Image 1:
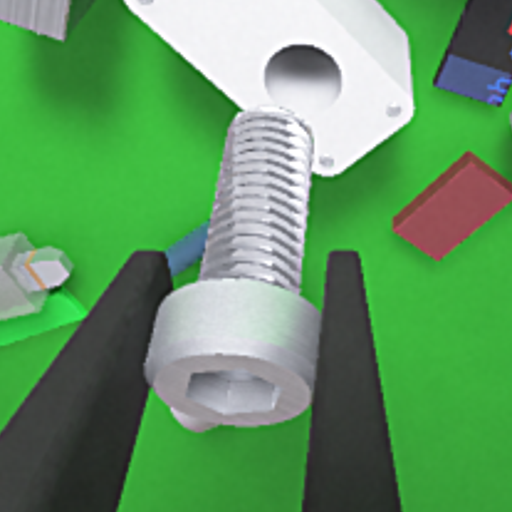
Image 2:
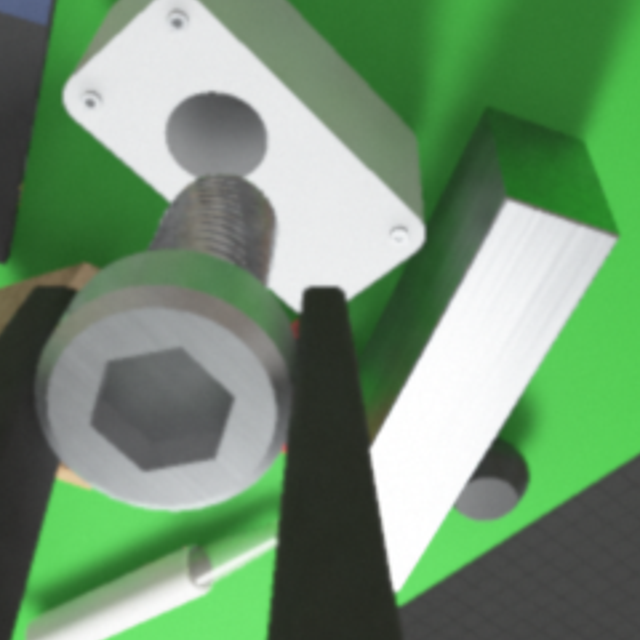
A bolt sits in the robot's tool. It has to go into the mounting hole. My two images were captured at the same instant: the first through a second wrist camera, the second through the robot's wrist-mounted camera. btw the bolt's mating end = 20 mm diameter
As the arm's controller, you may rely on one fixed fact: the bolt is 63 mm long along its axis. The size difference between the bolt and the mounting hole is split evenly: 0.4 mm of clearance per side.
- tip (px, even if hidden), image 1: (272, 135)
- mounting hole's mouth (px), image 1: (303, 80)
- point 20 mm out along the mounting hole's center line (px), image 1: (296, 120)
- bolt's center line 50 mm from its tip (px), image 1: (243, 325)
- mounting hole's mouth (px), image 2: (216, 138)
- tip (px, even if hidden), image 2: (223, 224)
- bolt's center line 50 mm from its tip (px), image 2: (179, 357)
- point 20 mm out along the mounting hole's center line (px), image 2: (203, 189)
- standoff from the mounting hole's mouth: 29.3 mm
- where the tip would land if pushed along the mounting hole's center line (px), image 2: (240, 145)
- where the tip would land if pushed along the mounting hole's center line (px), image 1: (284, 75)

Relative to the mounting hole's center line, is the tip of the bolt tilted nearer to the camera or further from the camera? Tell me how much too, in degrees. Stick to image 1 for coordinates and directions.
nearer, 12 degrees

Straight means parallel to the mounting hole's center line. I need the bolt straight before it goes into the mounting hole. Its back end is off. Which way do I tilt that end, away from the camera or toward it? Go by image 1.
Toward the camera.

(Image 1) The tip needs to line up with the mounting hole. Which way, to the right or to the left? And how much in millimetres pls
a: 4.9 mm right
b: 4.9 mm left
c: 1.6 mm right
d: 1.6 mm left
a

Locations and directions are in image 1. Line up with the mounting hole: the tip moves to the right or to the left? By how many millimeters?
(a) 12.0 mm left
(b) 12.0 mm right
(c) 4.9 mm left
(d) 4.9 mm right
d

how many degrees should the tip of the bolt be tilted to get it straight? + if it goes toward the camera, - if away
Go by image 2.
+12°
